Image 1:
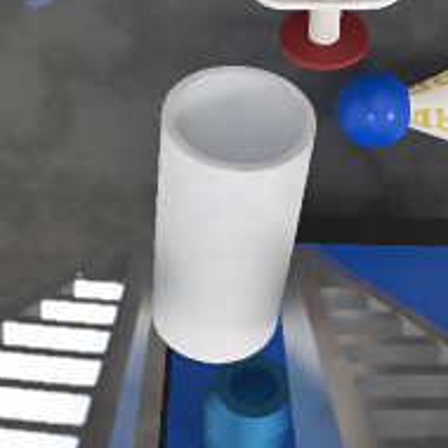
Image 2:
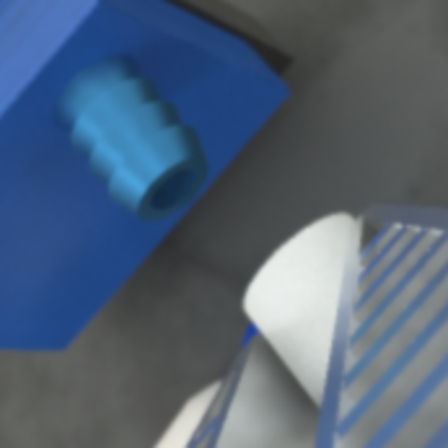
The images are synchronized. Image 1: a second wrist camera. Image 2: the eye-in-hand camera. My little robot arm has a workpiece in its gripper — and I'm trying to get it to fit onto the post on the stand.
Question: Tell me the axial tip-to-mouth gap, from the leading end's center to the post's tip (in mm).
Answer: 24
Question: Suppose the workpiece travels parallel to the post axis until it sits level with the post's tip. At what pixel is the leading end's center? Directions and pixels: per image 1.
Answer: (208, 385)
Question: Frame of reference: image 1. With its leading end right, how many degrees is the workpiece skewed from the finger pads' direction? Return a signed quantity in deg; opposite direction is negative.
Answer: -1
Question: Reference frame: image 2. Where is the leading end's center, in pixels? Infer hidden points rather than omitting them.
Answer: (299, 263)
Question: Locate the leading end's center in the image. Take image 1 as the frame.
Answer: (214, 311)
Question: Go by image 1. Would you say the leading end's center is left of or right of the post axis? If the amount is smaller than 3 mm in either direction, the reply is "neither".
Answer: left
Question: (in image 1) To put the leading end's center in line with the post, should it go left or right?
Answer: right
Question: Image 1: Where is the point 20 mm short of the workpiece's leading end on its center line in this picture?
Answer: (224, 232)
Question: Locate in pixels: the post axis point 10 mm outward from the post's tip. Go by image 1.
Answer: (258, 357)
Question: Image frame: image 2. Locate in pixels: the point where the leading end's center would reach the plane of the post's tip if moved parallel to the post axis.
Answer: (205, 151)
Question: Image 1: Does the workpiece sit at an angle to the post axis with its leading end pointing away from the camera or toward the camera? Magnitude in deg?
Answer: 2° toward
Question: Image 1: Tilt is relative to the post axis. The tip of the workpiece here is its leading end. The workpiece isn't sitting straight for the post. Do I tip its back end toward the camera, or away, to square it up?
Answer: Toward
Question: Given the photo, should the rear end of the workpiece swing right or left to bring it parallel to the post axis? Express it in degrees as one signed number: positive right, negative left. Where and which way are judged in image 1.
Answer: -1
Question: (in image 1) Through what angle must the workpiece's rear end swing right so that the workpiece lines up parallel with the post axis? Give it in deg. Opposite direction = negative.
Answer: -1
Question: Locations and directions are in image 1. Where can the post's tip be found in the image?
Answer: (253, 385)
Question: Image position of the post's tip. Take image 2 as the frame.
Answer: (173, 189)
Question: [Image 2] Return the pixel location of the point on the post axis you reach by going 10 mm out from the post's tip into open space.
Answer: (209, 234)
